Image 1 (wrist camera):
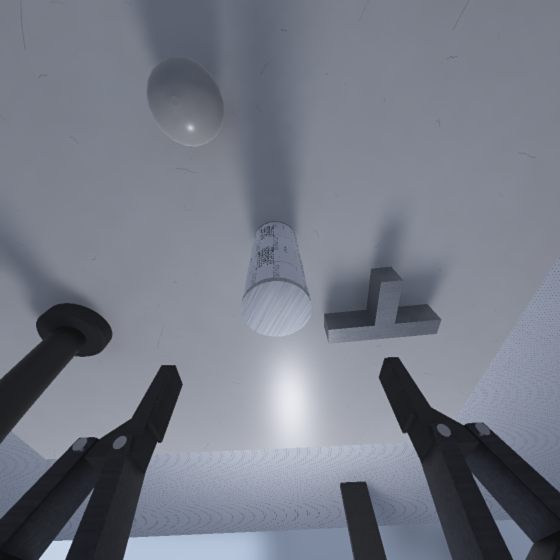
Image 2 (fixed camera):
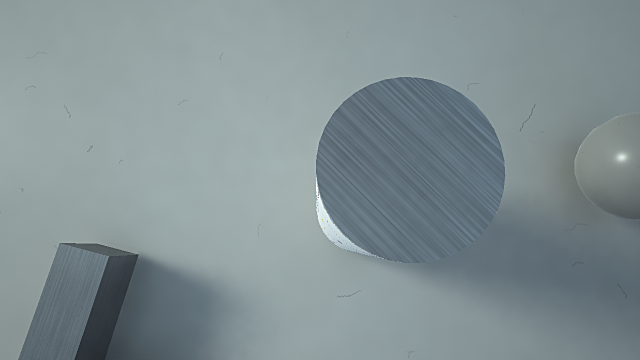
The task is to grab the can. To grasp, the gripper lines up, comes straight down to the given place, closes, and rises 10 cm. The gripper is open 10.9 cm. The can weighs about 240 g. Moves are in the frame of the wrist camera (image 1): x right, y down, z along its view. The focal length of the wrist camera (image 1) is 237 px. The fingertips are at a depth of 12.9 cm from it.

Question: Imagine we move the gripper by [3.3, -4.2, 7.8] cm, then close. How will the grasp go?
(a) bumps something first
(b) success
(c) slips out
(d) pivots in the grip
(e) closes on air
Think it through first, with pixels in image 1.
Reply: Open fingertips: [255, 290] and [380, 286]
Their height above the table: 10.3 cm
Way in: a finger hits the can at [252, 321].
Answer: a

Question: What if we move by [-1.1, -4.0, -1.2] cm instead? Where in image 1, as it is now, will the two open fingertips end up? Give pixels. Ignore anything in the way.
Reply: [146, 303] and [368, 295]

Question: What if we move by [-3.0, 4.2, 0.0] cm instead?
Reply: [124, 452] and [326, 444]
